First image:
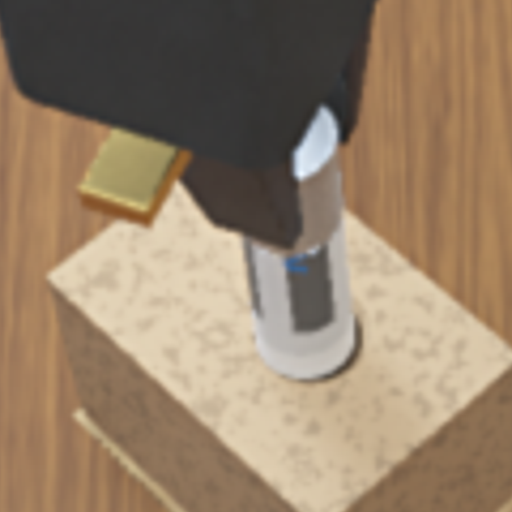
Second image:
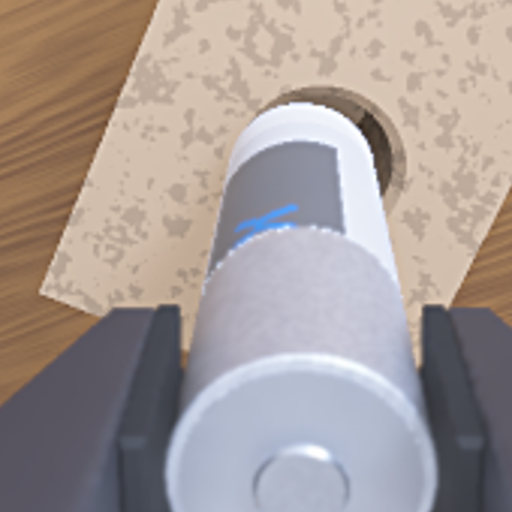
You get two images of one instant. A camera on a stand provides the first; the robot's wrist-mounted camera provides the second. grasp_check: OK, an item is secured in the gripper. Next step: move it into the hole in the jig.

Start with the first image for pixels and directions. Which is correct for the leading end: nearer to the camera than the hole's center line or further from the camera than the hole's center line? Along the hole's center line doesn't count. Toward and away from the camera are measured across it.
nearer

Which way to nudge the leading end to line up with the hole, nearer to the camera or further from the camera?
further

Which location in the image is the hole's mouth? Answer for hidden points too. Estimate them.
[312, 333]

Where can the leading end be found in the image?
[305, 337]

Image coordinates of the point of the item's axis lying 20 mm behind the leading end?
[299, 284]

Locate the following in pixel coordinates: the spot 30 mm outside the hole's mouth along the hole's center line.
[303, 253]

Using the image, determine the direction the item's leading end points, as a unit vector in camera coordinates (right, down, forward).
[0.06, 0.56, 0.82]

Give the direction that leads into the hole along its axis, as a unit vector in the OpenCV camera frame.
[0.06, 0.56, 0.82]

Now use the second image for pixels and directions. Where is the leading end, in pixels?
[301, 172]

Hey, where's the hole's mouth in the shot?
[321, 168]

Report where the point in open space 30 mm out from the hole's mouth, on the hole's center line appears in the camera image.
[325, 252]

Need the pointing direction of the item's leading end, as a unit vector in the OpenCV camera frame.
[0.00, -0.23, 0.97]

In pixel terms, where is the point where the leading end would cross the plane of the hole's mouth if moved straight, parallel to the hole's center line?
[301, 166]

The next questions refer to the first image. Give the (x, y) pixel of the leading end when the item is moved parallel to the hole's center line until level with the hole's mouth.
[306, 343]

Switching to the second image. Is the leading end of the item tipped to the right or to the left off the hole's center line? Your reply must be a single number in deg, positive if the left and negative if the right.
0
